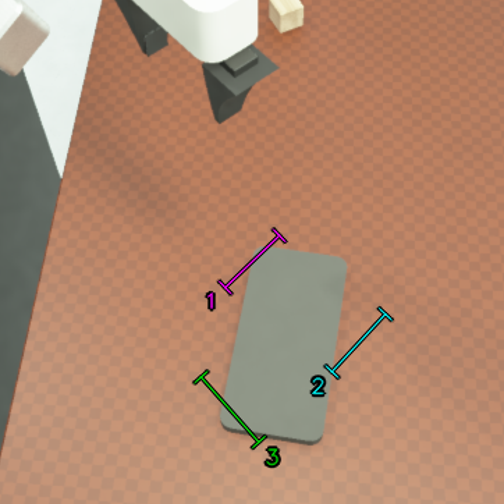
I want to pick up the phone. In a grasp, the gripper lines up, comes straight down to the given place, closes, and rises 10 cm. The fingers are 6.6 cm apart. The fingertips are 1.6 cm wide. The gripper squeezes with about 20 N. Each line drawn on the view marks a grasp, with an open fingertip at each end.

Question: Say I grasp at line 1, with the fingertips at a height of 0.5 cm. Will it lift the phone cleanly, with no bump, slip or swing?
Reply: No
